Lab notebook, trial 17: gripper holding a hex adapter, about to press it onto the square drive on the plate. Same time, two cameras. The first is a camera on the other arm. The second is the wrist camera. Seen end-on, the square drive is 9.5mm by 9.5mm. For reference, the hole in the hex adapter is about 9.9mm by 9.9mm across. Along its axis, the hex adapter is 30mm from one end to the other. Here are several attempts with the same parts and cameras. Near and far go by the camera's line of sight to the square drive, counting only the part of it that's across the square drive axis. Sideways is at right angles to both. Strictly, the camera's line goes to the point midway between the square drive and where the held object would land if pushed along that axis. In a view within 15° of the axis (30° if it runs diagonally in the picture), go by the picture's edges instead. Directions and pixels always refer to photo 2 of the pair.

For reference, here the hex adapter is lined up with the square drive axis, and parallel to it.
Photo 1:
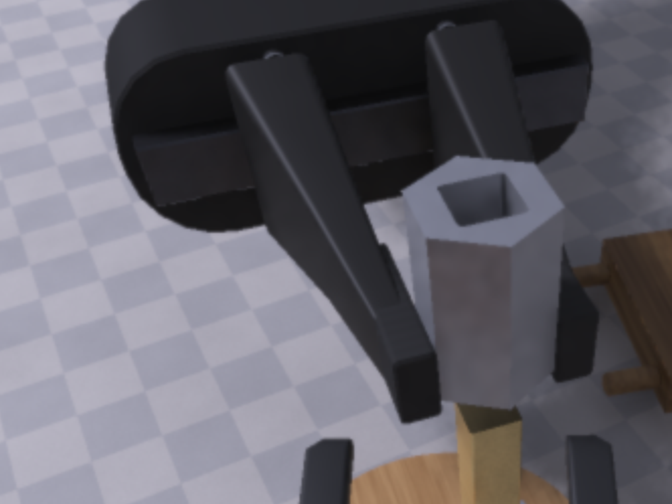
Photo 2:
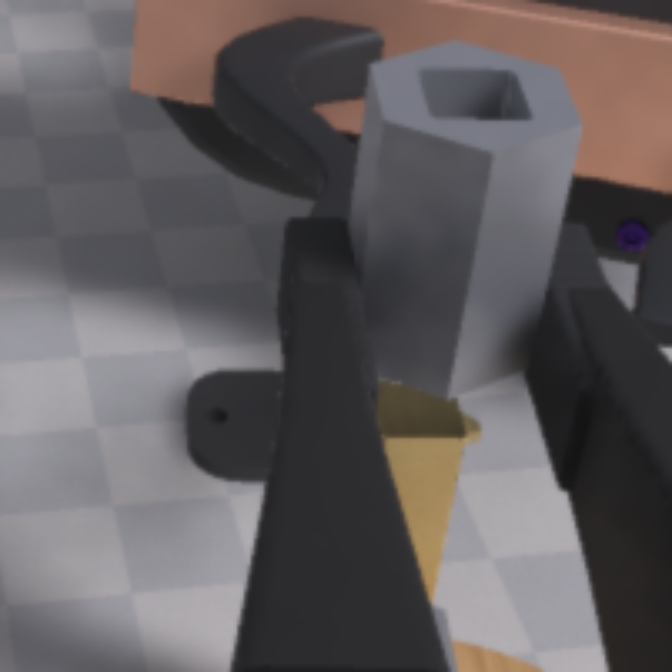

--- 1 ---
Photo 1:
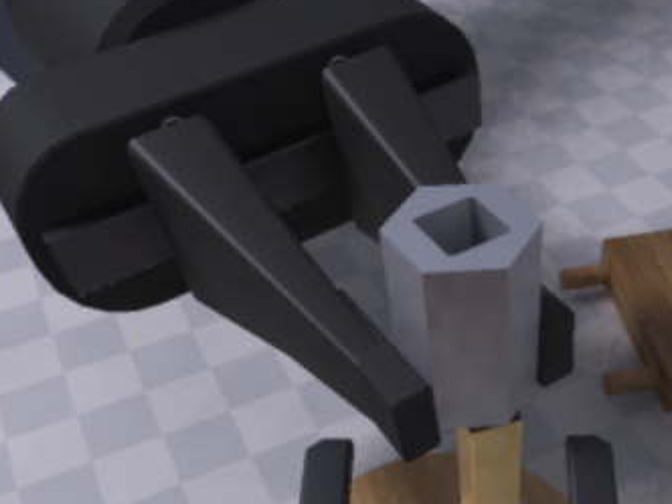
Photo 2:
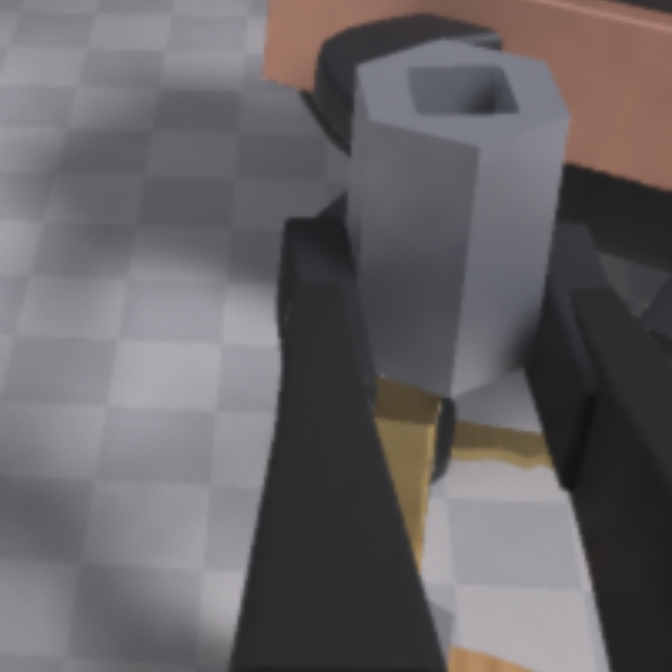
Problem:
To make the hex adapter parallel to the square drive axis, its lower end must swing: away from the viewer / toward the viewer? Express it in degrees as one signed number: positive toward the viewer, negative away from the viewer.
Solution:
0
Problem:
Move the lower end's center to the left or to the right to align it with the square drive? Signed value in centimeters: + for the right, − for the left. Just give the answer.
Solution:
-0.34
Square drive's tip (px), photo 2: x=396, y=393
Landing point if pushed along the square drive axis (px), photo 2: x=427, y=392

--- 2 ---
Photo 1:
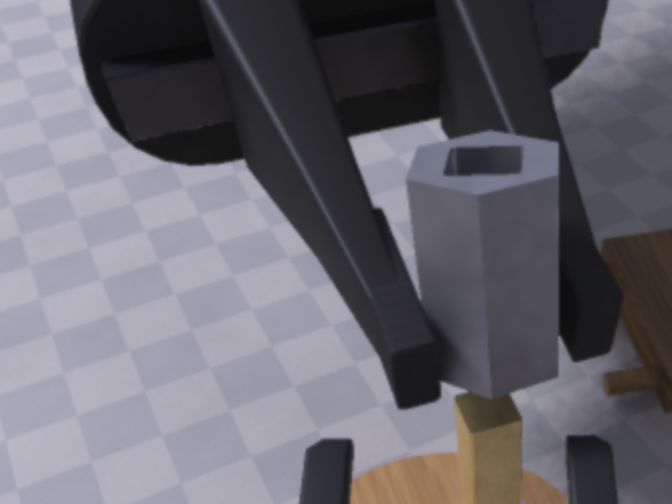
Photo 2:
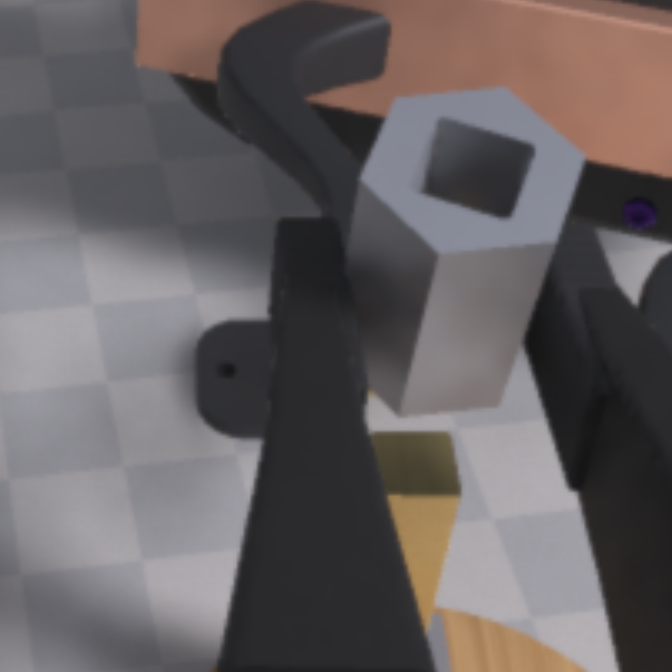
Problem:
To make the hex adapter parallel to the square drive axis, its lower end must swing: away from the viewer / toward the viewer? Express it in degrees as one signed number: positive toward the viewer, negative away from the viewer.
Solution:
+11
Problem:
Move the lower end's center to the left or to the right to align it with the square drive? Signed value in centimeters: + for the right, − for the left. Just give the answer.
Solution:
+0.13
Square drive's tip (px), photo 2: x=415, y=463
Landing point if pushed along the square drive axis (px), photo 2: x=409, y=432

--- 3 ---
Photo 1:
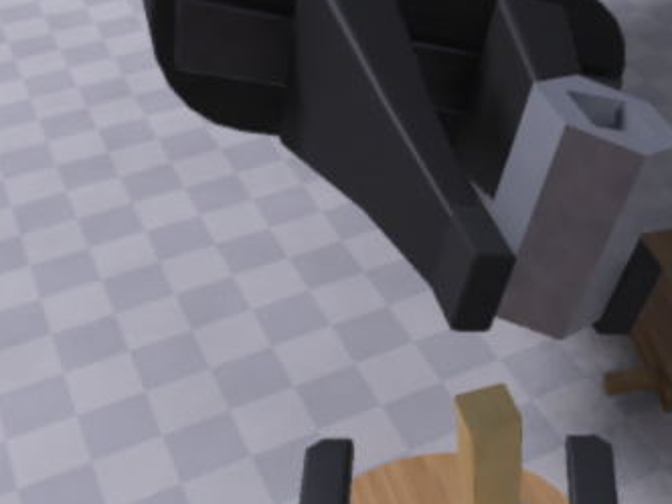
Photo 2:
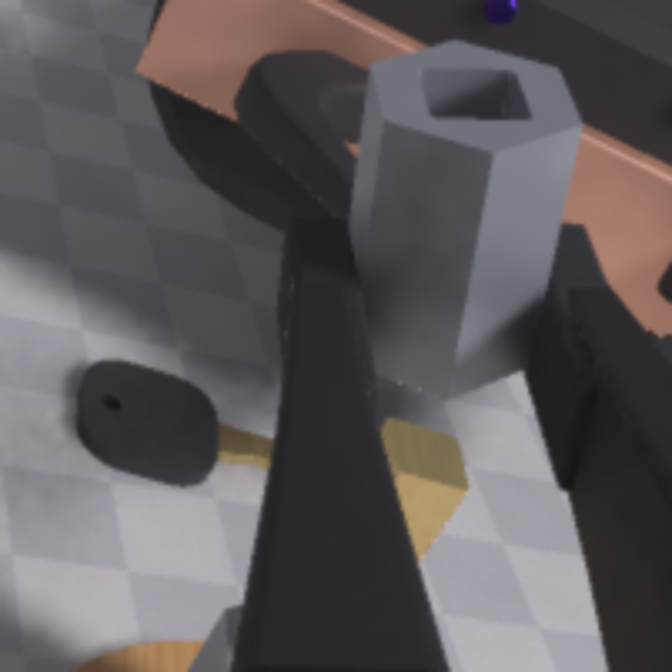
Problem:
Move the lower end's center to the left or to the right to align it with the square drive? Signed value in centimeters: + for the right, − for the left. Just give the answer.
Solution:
+0.67
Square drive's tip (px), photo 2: x=427, y=453
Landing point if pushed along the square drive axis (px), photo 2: x=357, y=453

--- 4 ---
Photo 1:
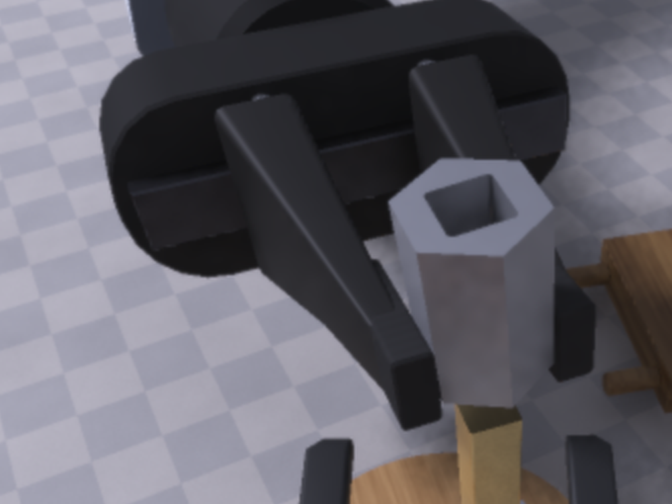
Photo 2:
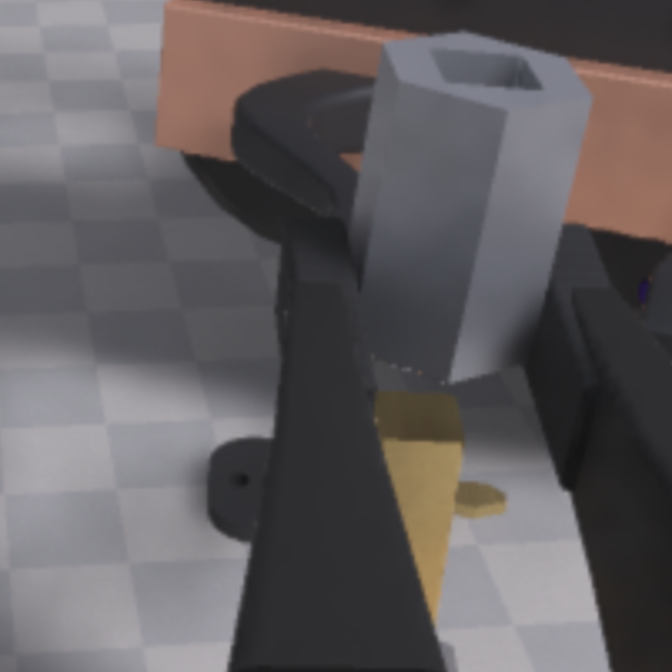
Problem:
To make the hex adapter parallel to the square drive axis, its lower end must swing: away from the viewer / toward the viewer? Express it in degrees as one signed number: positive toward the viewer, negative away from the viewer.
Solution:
-4
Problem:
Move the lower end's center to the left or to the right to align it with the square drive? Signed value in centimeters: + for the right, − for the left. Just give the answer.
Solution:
-0.01
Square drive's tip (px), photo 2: x=417, y=416
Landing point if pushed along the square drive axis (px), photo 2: x=418, y=416
